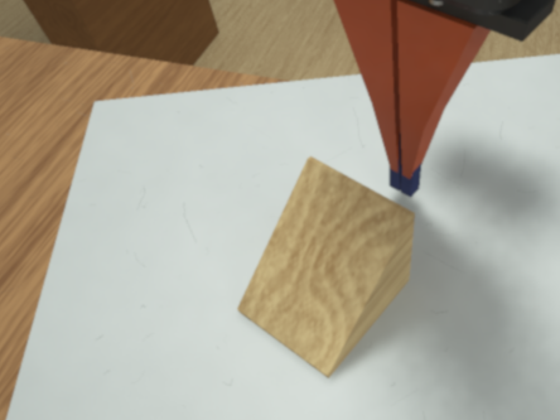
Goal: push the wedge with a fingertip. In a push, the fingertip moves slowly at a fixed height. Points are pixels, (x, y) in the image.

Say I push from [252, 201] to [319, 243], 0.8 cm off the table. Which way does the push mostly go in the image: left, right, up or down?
right

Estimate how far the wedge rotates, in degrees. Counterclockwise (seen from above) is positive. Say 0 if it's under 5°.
-10
